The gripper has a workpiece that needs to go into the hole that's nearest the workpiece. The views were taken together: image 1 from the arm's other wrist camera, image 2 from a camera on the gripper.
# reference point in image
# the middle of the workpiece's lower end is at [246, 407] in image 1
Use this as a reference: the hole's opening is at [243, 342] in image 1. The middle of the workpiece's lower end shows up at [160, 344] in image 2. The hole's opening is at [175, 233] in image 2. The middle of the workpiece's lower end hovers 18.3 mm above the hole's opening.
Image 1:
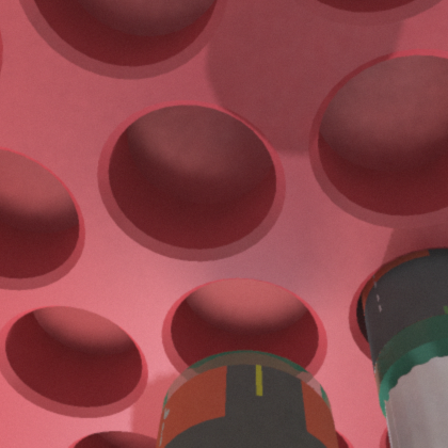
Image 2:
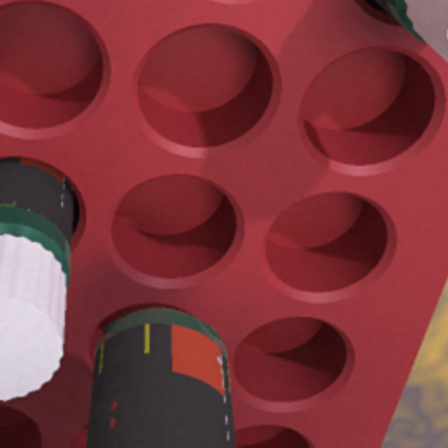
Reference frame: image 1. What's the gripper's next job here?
Swing the workpiece's back end 3° to the left and 7° further from the camera, pivoting on its leading end. Move the workpiece 1.0 mm to the left and 7.9 mm further from the camera. Then guide it straight in.
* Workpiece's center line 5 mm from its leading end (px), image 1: [246, 438]
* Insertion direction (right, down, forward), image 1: [0.10, -0.46, 0.88]
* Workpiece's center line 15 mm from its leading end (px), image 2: [160, 440]
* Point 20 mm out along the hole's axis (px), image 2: [189, 321]
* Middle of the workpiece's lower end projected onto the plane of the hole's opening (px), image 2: [151, 262]
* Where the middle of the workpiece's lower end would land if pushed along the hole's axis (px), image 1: [252, 306]
